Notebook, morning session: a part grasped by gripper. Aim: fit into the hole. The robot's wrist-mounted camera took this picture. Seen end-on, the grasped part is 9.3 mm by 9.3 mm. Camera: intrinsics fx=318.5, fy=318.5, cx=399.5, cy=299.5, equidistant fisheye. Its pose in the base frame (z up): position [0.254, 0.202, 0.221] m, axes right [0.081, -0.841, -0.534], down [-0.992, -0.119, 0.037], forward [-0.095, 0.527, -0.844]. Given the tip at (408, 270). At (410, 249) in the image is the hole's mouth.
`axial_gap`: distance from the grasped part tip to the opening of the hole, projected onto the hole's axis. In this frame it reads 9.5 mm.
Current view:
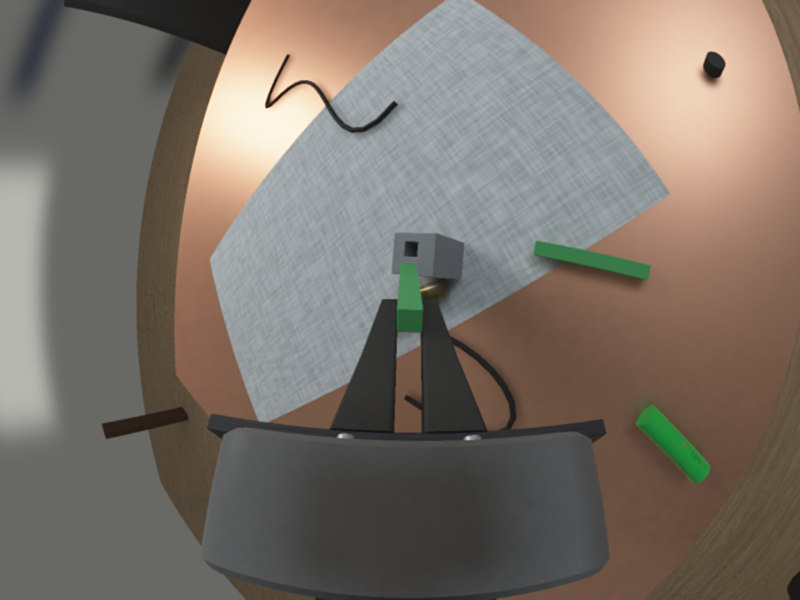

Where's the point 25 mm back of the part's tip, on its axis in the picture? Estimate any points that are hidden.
(408, 281)
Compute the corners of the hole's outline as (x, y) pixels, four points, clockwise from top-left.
(405, 241), (418, 242), (416, 257), (403, 256)
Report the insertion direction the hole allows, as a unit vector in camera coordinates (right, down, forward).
[0.53, -0.04, 0.84]
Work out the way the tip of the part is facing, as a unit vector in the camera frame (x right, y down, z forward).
[0.02, -0.32, 0.95]
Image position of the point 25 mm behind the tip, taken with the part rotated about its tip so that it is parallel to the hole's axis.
(384, 268)
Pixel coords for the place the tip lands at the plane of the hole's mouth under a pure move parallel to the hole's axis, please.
(416, 271)
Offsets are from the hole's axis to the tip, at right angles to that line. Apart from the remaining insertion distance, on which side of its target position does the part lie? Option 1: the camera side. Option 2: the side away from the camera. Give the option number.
1
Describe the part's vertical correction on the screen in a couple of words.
Move it up
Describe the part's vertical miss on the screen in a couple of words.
Too far down
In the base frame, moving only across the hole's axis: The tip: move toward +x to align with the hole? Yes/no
Yes
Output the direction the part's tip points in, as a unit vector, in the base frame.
[0.23, 0.52, -0.82]
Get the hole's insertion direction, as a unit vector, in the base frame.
[0.00, 0.00, -1.00]
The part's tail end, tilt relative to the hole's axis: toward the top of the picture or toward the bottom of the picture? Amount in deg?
Down, 11.2°
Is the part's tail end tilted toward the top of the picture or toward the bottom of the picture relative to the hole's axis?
Down
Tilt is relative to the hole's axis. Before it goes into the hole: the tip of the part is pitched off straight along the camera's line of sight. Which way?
Away from the lens
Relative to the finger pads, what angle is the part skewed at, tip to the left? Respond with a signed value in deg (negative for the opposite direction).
0.0
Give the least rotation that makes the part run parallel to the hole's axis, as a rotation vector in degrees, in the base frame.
[-32, 14, 0]
